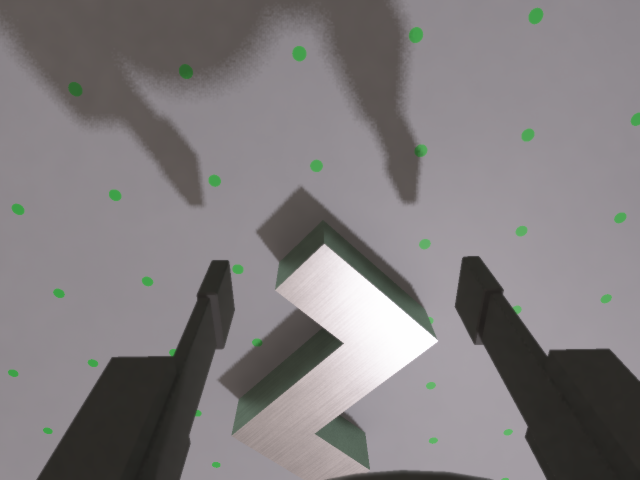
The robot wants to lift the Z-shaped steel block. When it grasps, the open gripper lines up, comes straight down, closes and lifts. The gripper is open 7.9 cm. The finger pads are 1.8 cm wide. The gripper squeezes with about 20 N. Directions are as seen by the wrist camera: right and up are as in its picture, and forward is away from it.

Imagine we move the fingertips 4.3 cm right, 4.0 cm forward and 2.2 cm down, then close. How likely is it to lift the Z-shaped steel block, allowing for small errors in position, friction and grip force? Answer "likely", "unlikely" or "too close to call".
unlikely

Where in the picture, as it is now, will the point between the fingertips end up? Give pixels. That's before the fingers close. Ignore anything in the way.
[437, 324]

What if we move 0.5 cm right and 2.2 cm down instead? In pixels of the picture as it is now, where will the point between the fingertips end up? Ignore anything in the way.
[359, 345]

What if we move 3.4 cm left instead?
[247, 284]

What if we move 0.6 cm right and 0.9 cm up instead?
[362, 257]

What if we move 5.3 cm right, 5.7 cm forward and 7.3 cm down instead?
[447, 423]

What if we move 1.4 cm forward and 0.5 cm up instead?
[343, 267]

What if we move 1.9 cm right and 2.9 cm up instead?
[400, 200]
